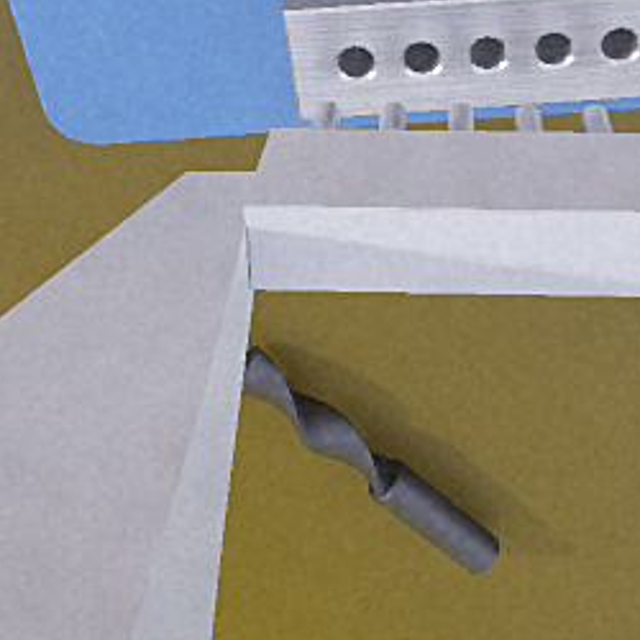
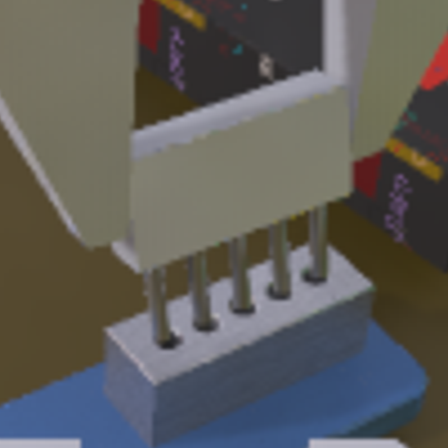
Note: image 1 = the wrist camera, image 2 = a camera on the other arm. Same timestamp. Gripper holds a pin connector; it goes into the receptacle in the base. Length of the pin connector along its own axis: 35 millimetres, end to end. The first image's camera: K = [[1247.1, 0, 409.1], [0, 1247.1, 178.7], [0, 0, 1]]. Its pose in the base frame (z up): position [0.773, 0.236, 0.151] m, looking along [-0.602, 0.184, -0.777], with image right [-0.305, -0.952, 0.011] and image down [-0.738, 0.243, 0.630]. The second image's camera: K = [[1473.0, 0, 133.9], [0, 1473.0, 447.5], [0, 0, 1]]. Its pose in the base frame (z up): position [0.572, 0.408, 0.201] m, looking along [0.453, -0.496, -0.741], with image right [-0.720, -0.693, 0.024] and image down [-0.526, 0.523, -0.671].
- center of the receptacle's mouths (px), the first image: [487, 55]
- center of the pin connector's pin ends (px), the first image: [460, 114]
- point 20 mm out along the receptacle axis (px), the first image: [498, 157]
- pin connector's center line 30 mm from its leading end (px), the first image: [462, 227]
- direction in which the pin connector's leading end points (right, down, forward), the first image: [0.03, -0.42, 0.91]
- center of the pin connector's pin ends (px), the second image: [243, 304]
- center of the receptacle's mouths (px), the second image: [243, 306]
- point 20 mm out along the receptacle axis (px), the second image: [252, 217]
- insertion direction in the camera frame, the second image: [-0.02, 0.67, 0.74]
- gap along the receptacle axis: 6 mm
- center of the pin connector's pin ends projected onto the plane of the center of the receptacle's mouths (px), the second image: [240, 328]
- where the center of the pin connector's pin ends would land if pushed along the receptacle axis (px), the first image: [458, 88]
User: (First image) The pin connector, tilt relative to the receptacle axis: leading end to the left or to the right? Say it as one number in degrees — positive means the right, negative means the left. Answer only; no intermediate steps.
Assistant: +0.9
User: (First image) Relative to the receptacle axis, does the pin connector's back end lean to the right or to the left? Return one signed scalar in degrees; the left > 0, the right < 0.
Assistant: +0.9
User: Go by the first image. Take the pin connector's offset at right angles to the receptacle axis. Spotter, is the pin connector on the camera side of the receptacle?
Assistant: No
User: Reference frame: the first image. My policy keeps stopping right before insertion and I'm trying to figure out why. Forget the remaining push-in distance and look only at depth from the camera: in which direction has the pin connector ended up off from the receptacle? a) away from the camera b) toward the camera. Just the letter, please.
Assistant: a
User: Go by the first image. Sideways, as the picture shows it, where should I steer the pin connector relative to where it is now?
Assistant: Further right
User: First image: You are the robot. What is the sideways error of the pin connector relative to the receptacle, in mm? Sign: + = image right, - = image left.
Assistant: -4 mm
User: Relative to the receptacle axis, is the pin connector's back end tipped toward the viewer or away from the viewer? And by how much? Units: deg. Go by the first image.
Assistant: toward, 14.6 degrees
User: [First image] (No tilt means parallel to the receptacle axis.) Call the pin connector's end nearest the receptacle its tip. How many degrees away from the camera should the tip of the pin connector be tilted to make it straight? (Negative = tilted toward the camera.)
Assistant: -14.6°
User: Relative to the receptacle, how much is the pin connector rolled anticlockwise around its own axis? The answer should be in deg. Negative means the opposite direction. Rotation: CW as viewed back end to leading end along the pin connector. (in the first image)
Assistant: -4.3
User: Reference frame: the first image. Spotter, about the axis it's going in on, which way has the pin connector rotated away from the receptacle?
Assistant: Clockwise
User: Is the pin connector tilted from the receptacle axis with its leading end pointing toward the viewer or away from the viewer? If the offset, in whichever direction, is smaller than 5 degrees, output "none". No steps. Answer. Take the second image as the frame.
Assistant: toward
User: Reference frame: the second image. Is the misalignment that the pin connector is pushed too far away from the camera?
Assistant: No
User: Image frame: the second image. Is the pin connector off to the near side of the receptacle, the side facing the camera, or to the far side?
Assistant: near
